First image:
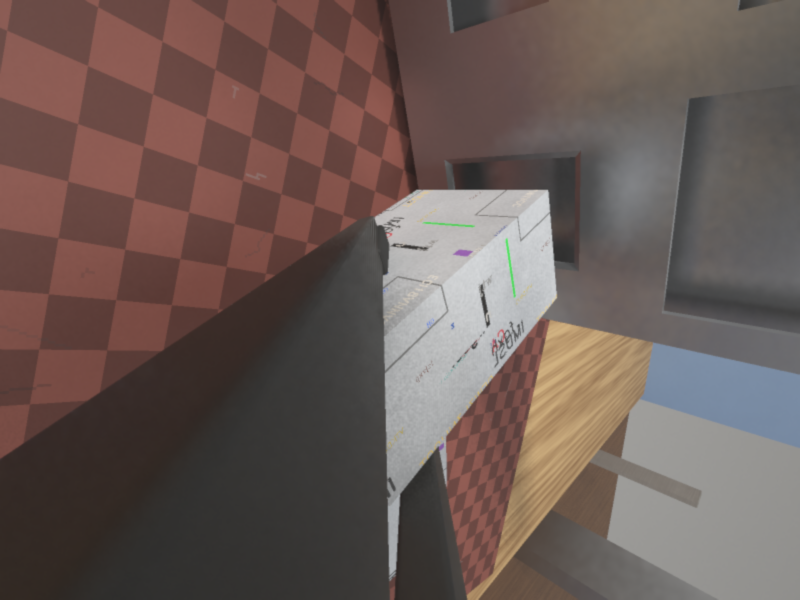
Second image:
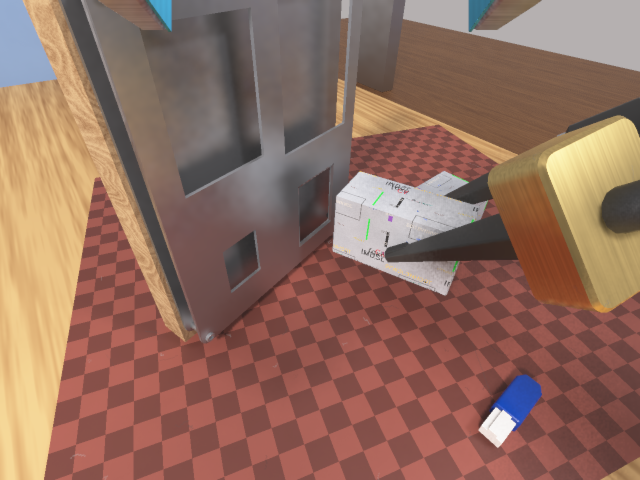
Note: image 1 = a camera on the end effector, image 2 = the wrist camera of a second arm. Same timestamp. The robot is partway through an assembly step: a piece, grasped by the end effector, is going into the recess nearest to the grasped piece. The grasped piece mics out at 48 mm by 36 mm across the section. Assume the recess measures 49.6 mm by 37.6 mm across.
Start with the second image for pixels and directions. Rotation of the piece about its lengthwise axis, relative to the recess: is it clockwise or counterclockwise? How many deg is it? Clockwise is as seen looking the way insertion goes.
0 deg
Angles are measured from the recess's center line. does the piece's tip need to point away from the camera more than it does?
yes
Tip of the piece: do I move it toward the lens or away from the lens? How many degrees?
Away from the lens, 6°
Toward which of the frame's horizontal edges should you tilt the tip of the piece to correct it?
Toward the top edge
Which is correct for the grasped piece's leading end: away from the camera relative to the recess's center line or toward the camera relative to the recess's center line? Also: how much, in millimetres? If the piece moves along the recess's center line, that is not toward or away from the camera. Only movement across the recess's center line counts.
Toward, 2 mm
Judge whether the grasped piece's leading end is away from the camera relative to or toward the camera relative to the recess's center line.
Toward
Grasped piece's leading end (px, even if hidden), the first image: (484, 239)
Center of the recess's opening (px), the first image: (507, 212)
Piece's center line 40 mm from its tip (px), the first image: (410, 305)
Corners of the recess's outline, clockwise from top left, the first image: (449, 164), (574, 157), (573, 265), (459, 251)
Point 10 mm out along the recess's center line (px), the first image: (494, 220)
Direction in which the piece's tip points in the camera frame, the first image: [0.64, -0.54, 0.54]
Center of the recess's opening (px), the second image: (316, 205)
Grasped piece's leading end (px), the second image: (345, 211)
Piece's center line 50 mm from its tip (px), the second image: (413, 234)
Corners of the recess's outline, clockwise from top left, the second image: (300, 188), (332, 166), (329, 220), (301, 243)
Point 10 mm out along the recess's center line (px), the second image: (327, 210)
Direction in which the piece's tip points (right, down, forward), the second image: [-0.87, -0.34, 0.35]
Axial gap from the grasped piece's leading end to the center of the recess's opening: 24 mm
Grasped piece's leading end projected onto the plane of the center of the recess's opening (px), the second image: (317, 199)
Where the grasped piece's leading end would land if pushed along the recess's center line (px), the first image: (519, 217)
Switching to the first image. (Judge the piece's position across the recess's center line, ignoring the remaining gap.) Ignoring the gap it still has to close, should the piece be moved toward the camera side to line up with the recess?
No
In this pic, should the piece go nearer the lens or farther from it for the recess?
Farther
